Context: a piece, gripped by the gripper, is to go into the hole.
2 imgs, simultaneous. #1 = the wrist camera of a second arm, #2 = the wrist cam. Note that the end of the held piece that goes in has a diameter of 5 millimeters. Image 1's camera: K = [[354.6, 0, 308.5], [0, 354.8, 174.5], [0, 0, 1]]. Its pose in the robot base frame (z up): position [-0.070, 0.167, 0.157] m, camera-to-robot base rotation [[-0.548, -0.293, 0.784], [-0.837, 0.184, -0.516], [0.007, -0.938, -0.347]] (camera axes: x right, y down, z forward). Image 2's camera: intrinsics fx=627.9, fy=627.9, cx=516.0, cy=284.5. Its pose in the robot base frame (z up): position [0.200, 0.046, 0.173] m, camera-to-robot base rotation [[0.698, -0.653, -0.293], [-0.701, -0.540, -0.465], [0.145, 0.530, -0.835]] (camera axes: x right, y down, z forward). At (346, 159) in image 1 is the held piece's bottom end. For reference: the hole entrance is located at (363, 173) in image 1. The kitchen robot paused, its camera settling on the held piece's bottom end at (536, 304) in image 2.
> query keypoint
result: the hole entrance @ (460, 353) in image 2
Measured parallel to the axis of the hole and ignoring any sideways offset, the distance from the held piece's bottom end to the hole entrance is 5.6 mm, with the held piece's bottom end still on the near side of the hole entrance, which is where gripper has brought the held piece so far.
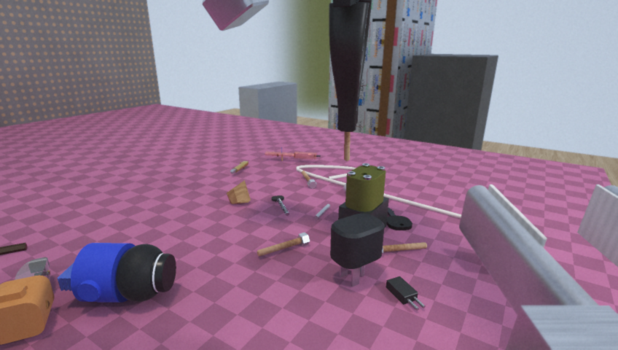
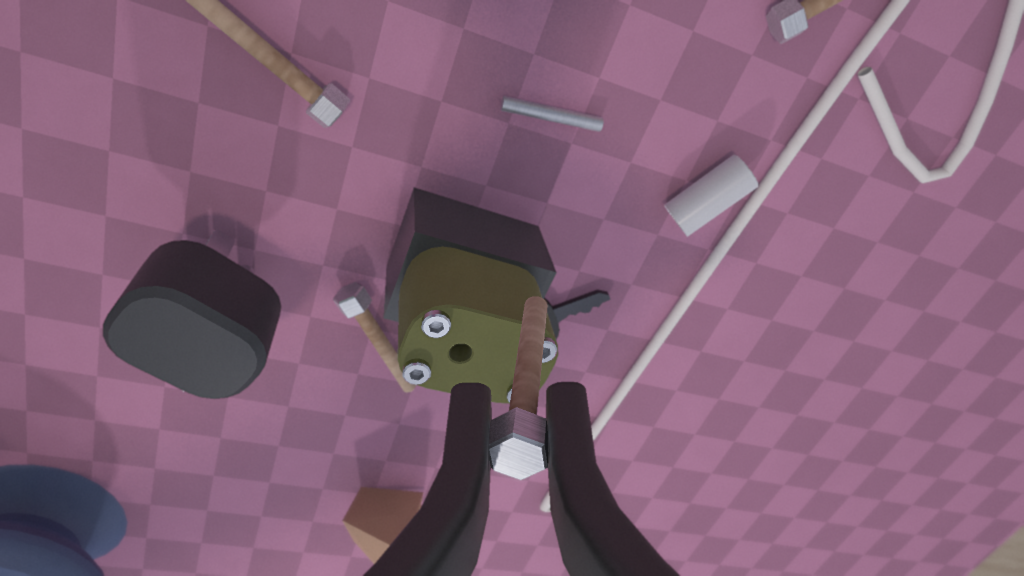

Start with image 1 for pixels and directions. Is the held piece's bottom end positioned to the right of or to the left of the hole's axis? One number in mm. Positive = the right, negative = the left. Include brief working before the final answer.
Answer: Tip at (346, 159), hole at (363, 173)
Gap along the axis ≈ 5.6 mm
Pushed straight in, it lands at (346, 165)
Its miss has a component of 17.6 px to the left
Scale that way ≈ 1.18 px/mm
Offset = 17.6 / 1.18 = 14.9 mm
Answer: -14.9
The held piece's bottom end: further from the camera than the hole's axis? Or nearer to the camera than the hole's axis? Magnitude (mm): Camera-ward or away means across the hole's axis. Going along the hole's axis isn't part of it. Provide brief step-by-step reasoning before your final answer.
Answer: Image 1: tip at (346, 159), hole at (363, 173)
Image 2: tip at (536, 304), hole at (460, 353)
Let g be the gap along the axis, d the offset away from image 1's camera, and s the offset to the right in image 1
s ≈ -15.0 mm
In image 1 it looks 11.2 mm out along the axis: 0.94 g + 0.34 d + 0.01 s = 11.2
In image 2 it looks 17.5 mm across the axis (right is positive): 1.0 d + 0.03 s = 17.5
Solving: g = 5.6 mm, d = 18.0 mm
Answer: 18.0 mm further
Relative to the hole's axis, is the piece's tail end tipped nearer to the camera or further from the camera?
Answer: Nearer
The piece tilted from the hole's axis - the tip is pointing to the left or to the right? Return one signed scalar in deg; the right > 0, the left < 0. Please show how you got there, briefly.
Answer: Tip at (346, 159)
20 mm back along its center line: (347, 139)
If it were straight, that would be at (347, 137)
The difference has a component of 0.5 px to the left
At about 1.18 px/mm, that's 0.5 / 1.18 = 0.4 mm
Its tail end leans asin(0.4 / 20) = 1° that way, so its tip points to the right
Answer: 1
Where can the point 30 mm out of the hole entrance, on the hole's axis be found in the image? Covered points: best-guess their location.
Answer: (366, 138)
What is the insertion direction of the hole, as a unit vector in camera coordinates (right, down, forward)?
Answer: [-0.01, 0.94, 0.35]
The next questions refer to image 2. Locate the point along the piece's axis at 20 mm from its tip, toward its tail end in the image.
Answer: (529, 362)
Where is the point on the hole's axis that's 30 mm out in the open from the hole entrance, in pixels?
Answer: (471, 448)
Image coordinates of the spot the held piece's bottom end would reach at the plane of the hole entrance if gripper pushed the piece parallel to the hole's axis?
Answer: (531, 290)
